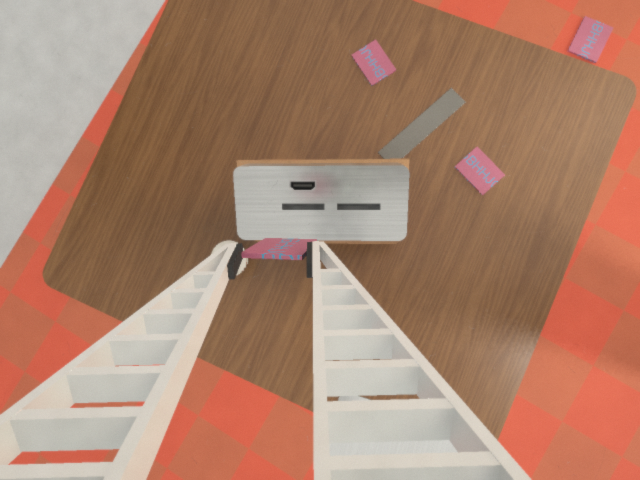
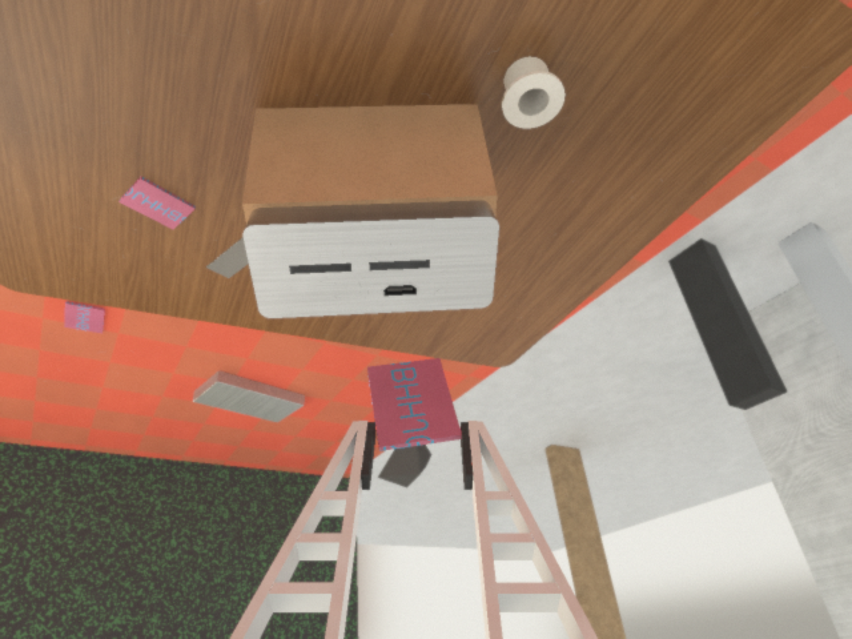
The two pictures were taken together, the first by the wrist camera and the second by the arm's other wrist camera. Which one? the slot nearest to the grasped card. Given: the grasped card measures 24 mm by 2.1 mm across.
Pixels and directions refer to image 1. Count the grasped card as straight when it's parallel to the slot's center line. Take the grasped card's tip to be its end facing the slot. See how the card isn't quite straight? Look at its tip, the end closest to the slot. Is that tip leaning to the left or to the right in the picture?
Right

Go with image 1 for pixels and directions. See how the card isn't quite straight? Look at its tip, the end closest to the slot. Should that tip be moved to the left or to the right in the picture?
Left

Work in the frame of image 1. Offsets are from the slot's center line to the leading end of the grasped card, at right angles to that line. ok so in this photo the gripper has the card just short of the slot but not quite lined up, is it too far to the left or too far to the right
too far to the right

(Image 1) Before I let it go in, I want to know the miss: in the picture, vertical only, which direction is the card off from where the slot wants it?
Down

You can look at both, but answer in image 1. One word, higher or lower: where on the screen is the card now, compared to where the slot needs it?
lower

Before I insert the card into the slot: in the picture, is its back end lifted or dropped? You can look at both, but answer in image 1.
Lifted

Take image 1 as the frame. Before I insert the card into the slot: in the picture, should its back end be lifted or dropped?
Dropped
